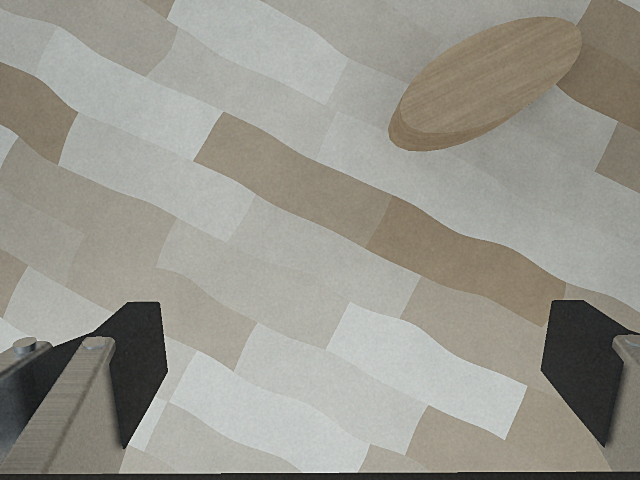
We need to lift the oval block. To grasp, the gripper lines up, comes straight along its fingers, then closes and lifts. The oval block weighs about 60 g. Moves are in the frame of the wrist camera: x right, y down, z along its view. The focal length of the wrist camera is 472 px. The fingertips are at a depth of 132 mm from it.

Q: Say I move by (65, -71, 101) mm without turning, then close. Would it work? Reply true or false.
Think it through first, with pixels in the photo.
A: Open fingertips: (362, 151) and (578, 150)
Their height above the table: 12 mm
Way in: clear.
The fingers overlap it by 22 mm from their tips.
They meet a corner or a slope.
That's too steep for friction to hold.
Answer: false

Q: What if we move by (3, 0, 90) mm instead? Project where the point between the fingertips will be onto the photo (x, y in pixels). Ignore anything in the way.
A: (346, 298)

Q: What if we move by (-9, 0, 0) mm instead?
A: (324, 337)

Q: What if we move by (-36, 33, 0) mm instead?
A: (227, 456)
